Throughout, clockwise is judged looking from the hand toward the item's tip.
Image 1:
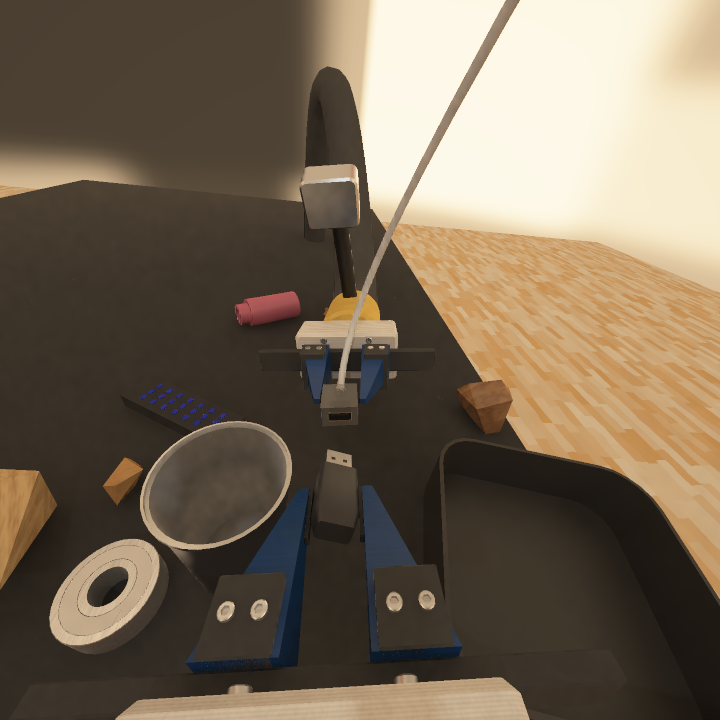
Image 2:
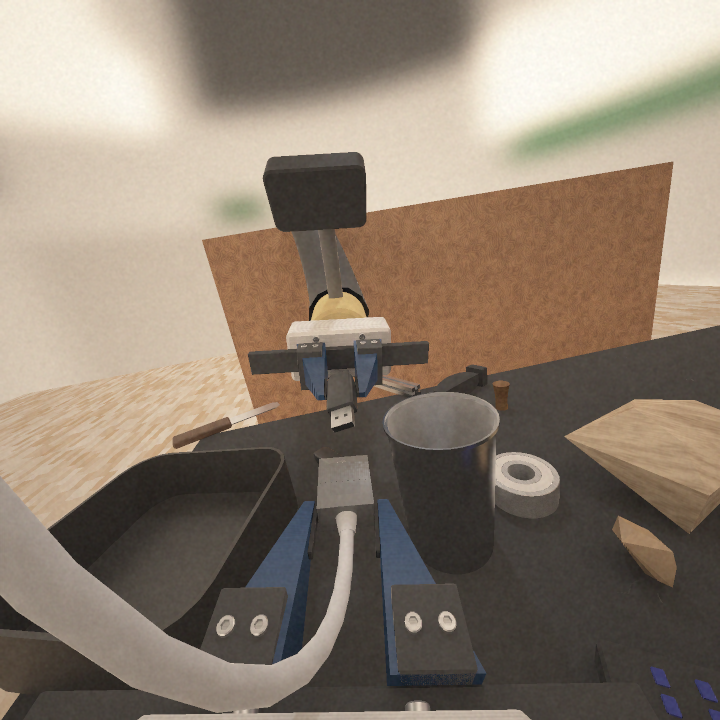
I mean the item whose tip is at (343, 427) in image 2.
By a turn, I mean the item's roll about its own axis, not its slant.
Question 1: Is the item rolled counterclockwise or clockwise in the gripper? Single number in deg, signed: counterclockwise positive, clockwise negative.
-19
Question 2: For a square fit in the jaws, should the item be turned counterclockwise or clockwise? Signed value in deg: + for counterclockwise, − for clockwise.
19
